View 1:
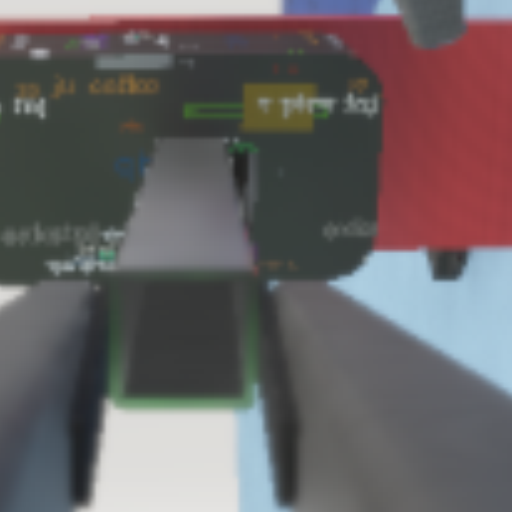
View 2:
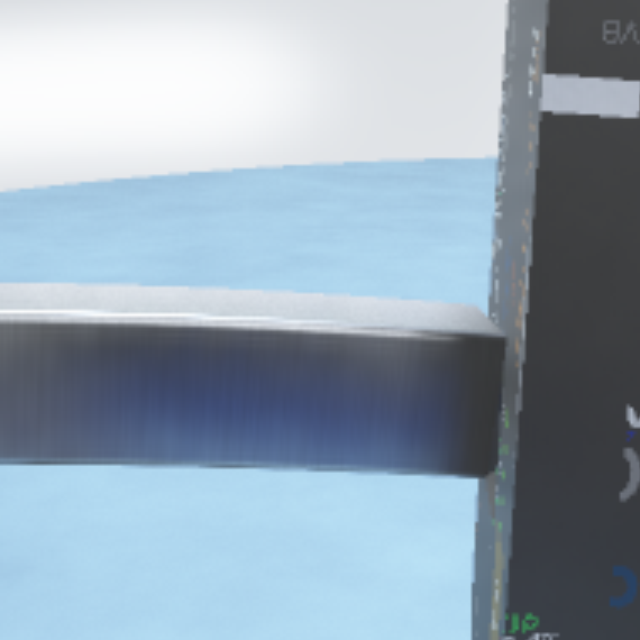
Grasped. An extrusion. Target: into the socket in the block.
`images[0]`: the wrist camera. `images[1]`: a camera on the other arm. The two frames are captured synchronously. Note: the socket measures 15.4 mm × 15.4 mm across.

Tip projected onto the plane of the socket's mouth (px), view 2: (499, 390)
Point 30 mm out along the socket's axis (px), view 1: (226, 238)
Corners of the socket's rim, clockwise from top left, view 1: (177, 157), (248, 156), (247, 222), (177, 224)
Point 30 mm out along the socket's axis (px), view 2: (211, 414)
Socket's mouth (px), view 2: (494, 421)

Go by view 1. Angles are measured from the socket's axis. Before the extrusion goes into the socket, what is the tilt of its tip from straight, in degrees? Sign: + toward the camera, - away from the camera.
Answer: -11°

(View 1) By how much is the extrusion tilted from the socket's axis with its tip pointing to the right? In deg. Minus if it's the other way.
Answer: 2

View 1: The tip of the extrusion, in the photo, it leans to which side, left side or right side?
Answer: right

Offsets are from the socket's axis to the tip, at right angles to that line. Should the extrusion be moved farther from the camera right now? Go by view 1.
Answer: Yes

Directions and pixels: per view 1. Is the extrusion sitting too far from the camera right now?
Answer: No
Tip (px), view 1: (191, 173)
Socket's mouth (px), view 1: (212, 190)
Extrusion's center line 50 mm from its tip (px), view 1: (190, 208)
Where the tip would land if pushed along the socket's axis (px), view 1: (191, 170)
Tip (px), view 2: (480, 389)
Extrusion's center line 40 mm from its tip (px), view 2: (81, 371)

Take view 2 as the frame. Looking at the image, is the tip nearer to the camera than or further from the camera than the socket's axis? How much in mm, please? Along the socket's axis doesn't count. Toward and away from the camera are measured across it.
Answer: Nearer, 6 mm

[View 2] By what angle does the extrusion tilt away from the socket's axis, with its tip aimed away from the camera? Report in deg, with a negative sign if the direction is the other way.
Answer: 11
